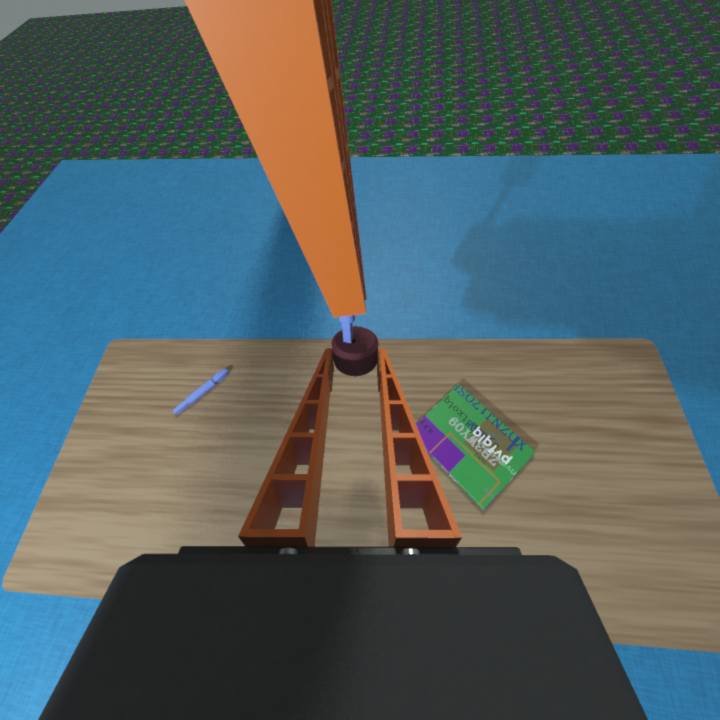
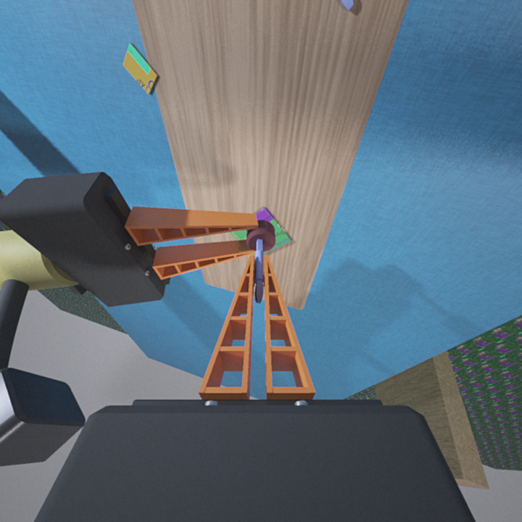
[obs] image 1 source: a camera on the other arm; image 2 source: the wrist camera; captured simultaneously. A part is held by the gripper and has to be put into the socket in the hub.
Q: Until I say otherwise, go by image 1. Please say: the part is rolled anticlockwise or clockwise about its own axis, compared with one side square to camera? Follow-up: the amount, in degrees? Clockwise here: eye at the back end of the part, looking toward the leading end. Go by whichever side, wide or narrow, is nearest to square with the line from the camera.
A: Hard to tell from this view: probably between 51.0 degrees clockwise and 6.0 degrees clockwise. I'd look again from closer, or from another side.
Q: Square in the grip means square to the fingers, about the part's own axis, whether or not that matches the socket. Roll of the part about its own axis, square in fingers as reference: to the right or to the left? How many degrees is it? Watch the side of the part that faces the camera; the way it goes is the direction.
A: Can't tell exactly from this view: somewhere between 46.0 degrees left and 1.0 degrees left. A closer look or another angle would help.
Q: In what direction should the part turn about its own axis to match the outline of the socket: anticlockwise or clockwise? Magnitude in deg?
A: Can't tell exactly from this view: probably between 18.0 degrees clockwise and 27.0 degrees anticlockwise. A closer look or another angle would help.
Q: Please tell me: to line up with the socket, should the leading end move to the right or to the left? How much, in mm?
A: 1.8 mm right
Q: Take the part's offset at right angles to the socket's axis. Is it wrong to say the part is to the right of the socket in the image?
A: Yes
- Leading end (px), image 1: (348, 340)
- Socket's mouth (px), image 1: (351, 339)
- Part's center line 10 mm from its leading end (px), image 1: (347, 326)
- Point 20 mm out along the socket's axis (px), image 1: (349, 311)
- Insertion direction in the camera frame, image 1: [0.02, 0.65, 0.76]
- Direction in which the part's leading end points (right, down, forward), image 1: [0.02, 0.65, 0.76]
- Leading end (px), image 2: (259, 241)
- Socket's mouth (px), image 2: (260, 242)
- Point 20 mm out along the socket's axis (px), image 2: (260, 258)
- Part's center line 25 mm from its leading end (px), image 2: (259, 262)
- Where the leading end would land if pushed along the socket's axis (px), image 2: (259, 240)
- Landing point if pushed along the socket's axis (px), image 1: (348, 340)
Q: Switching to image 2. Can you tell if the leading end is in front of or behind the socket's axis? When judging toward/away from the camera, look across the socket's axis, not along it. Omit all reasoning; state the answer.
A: In front
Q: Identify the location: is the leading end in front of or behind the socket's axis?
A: In front
